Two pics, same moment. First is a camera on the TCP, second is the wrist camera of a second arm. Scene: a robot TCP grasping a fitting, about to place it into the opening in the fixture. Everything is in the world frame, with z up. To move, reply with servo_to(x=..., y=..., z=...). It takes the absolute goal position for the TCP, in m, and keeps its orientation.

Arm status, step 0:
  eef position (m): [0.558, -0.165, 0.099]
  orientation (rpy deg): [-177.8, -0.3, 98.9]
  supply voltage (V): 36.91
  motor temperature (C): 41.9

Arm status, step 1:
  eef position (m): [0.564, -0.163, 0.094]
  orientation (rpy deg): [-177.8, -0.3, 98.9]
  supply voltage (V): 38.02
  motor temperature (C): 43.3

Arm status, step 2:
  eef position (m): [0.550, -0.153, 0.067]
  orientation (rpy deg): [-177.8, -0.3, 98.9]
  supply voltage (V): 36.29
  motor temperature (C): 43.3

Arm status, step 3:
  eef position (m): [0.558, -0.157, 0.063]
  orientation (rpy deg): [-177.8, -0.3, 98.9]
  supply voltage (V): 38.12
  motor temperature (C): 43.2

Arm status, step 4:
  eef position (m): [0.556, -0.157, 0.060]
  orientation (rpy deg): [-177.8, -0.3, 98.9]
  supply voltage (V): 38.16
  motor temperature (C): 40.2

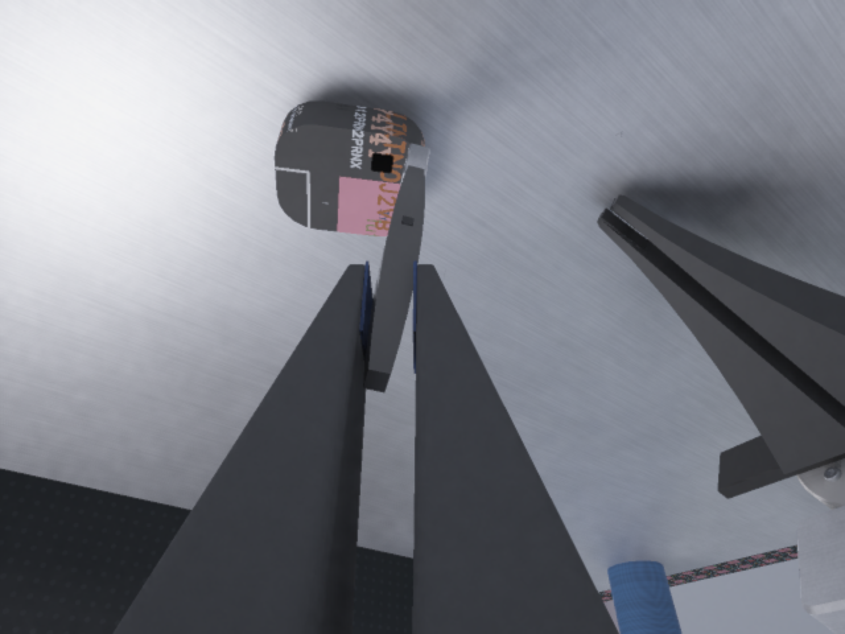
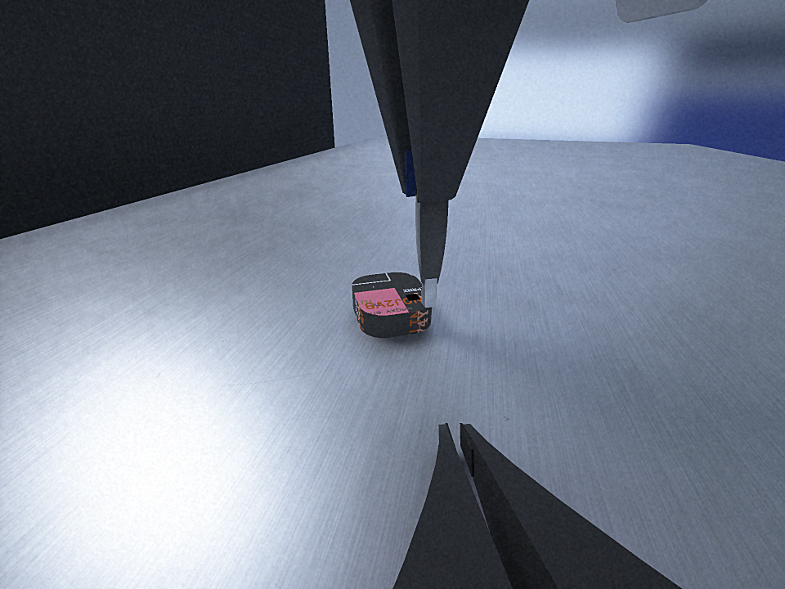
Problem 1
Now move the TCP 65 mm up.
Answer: servo_to(x=0.556, y=-0.157, z=0.125)

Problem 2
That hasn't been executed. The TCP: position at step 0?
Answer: [0.558, -0.165, 0.099]

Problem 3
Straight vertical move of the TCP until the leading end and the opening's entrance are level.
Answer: servo_to(x=0.556, y=-0.157, z=0.060)
